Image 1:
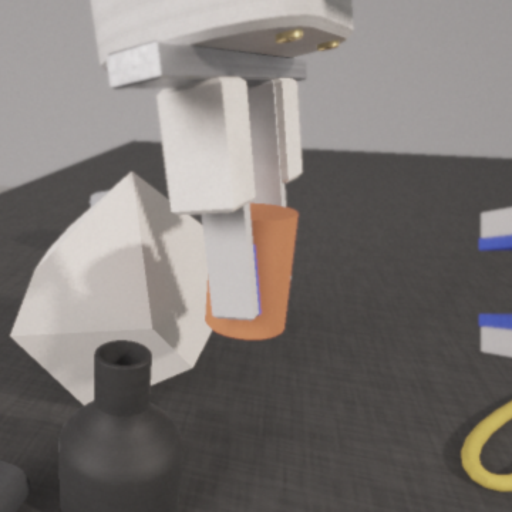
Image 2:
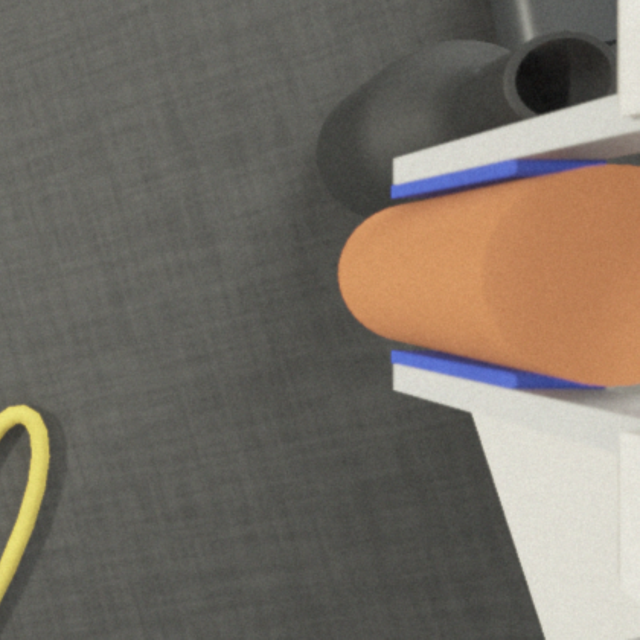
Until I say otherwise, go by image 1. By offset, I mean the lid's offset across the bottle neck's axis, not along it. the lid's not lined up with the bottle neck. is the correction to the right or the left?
to the left

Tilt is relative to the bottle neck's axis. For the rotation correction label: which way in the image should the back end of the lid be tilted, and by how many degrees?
Right, 2°

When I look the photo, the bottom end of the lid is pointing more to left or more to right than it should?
right

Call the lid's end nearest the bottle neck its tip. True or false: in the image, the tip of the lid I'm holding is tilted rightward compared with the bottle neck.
True

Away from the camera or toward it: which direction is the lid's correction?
Toward the camera.

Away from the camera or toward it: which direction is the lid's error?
Away from the camera.

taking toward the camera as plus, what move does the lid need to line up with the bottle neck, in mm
+18.4 mm
